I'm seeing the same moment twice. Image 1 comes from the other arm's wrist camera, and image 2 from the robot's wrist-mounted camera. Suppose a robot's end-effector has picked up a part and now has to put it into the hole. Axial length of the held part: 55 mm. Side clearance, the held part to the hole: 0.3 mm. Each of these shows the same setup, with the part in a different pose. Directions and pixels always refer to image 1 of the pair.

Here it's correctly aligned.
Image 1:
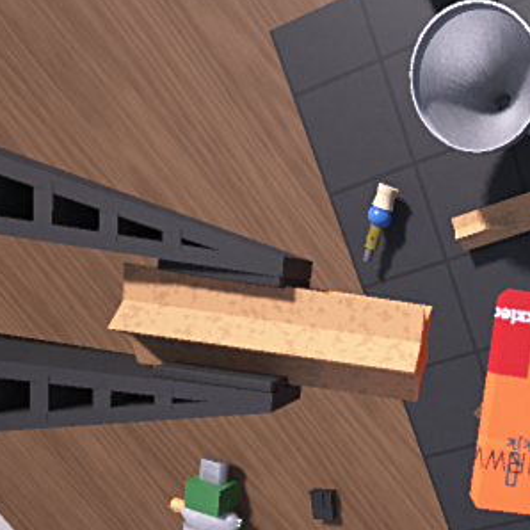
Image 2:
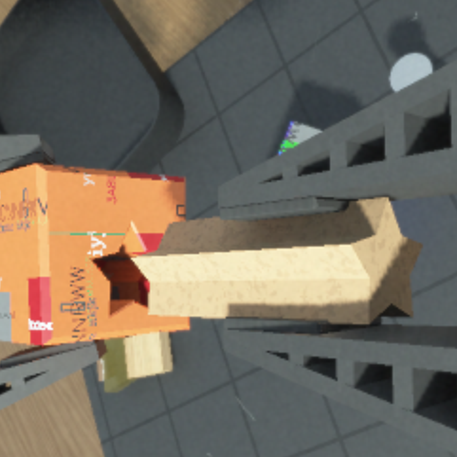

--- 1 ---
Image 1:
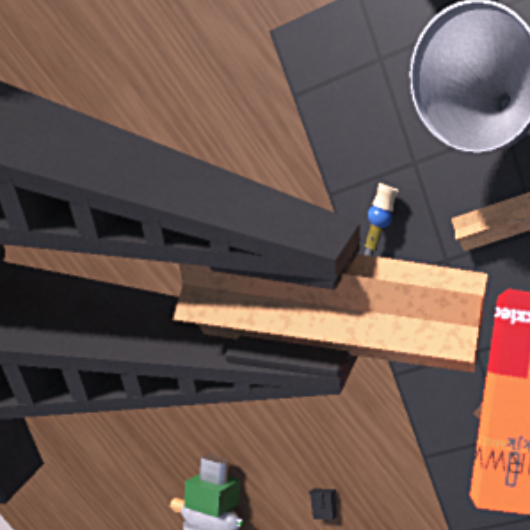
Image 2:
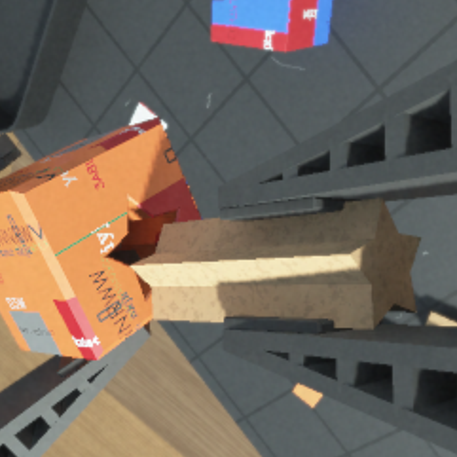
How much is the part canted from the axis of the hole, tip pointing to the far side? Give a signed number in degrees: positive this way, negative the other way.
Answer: 0

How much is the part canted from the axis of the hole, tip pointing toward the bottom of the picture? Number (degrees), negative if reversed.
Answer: 0

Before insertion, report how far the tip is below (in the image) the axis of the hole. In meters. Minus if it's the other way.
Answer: -0.0066
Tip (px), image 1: [479, 325]
